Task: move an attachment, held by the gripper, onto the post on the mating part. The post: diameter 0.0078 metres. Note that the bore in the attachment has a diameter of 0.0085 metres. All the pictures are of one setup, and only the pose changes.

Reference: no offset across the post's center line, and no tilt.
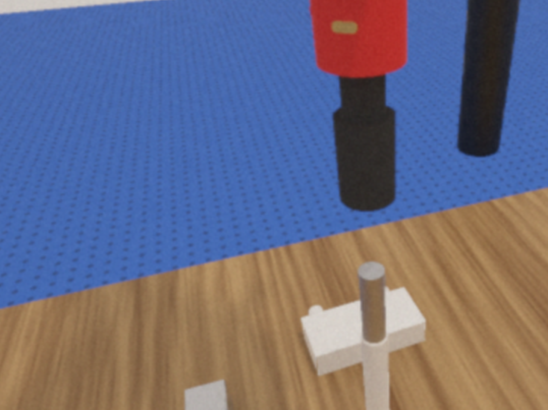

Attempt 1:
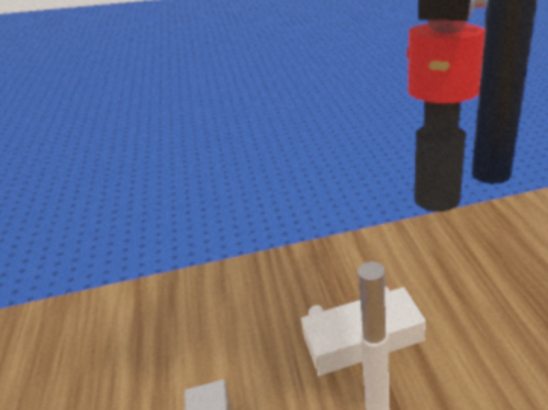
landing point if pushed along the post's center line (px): (435, 223)

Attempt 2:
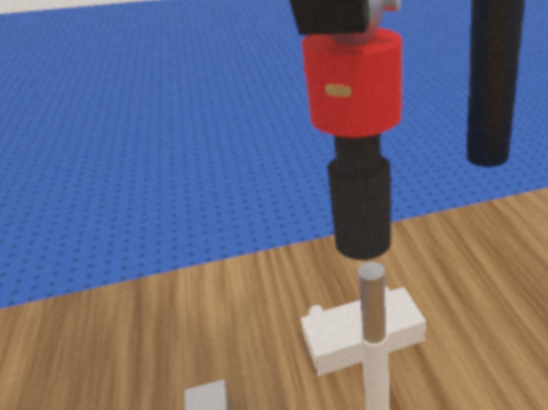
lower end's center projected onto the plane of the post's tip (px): (366, 289)

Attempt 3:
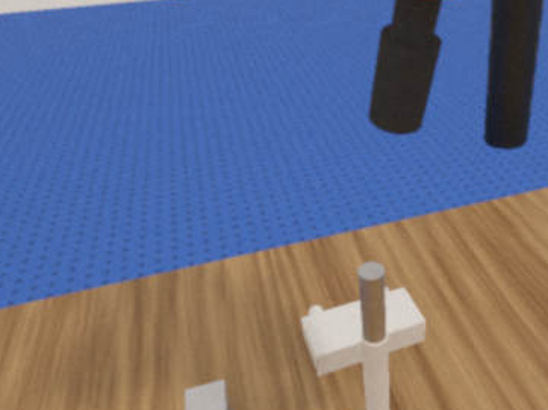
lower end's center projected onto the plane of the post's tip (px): (395, 235)
